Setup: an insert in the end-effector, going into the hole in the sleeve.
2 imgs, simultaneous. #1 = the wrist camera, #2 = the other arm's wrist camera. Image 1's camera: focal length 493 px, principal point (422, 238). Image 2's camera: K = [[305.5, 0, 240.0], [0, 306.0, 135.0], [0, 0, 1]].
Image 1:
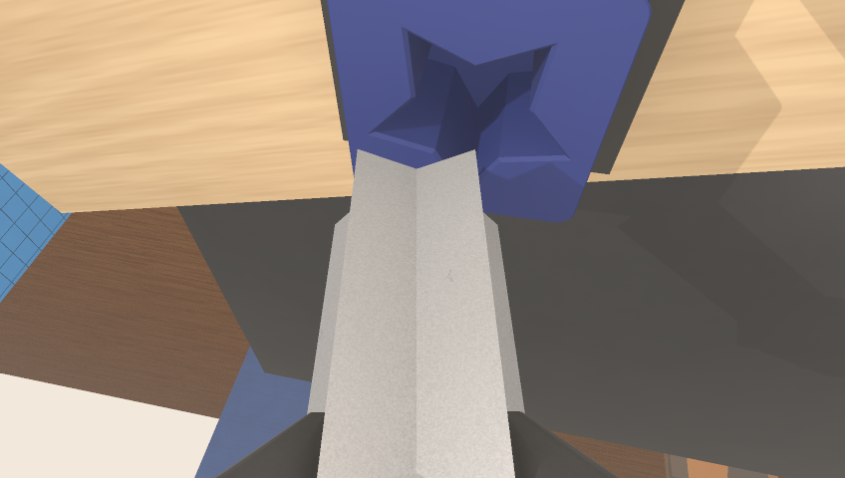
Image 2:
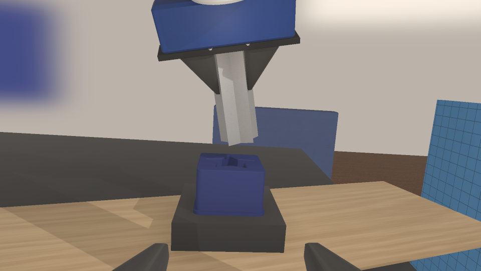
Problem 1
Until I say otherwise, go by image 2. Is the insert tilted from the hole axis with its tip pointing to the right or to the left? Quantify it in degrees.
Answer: right, 10.4 degrees
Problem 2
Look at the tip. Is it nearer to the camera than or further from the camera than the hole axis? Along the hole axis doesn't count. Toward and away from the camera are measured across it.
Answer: further
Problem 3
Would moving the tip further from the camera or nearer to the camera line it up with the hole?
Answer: nearer
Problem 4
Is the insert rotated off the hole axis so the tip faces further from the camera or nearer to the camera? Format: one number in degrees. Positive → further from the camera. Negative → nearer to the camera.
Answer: 4.4
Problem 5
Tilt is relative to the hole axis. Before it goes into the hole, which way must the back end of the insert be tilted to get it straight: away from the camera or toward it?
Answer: The back end must be tilted 4.4° away from the camera.
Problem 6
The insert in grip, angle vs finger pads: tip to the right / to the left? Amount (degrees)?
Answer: 0.0 degrees
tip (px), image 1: (416, 206)
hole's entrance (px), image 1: (469, 120)
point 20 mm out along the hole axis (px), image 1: (459, 177)
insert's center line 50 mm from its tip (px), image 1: (416, 406)
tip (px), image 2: (240, 140)
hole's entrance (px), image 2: (230, 161)
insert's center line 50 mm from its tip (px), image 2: (234, 94)
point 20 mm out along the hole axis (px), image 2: (231, 142)
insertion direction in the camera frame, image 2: [-0.06, 0.98, 0.17]
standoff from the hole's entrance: 21.5 mm
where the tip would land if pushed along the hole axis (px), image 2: (238, 159)
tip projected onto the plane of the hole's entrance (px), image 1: (431, 147)
